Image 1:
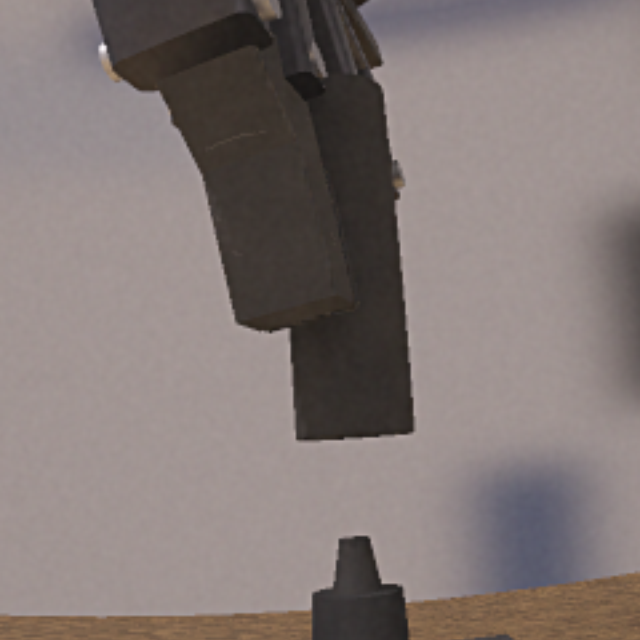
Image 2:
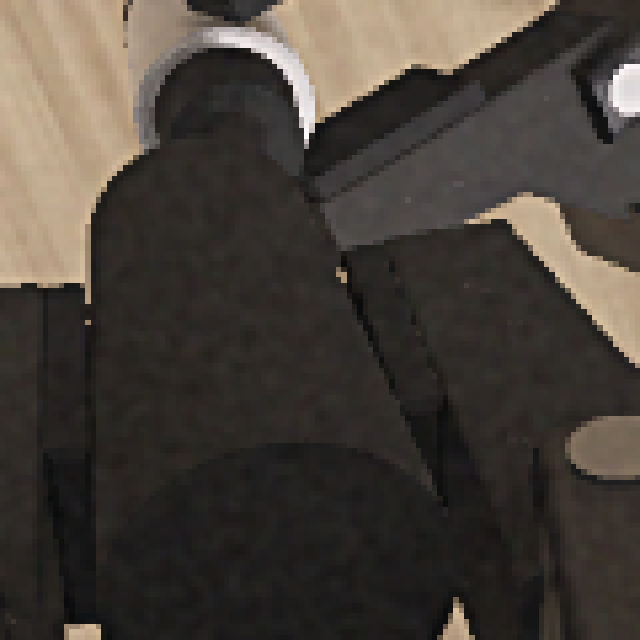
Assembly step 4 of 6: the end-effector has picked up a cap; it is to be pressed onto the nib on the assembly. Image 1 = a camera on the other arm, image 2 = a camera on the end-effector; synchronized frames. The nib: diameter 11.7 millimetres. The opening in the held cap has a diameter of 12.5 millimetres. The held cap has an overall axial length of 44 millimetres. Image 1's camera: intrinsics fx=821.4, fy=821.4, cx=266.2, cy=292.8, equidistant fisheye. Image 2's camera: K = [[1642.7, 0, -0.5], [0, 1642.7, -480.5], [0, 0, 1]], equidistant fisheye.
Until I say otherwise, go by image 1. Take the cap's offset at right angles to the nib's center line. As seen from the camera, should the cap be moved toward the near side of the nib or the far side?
near

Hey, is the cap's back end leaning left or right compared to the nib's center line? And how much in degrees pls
right, 1°

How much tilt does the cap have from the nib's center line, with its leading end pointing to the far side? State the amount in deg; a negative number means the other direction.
1

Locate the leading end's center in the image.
(355, 437)

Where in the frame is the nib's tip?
(354, 537)

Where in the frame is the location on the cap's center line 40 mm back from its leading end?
(331, 126)

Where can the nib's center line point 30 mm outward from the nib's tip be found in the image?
(334, 284)

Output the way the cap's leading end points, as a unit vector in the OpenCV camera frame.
[0.06, 0.98, -0.20]

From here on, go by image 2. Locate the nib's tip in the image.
(242, 175)

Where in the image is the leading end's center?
(199, 239)

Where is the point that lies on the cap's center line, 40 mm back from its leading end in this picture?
(269, 545)

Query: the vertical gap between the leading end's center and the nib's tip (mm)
11.8 mm

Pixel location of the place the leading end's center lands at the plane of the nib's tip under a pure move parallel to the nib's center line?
(188, 182)

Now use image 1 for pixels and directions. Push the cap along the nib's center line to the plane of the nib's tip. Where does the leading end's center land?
(362, 534)

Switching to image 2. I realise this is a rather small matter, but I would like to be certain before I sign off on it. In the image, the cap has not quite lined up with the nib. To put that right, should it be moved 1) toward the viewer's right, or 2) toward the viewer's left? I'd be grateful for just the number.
1
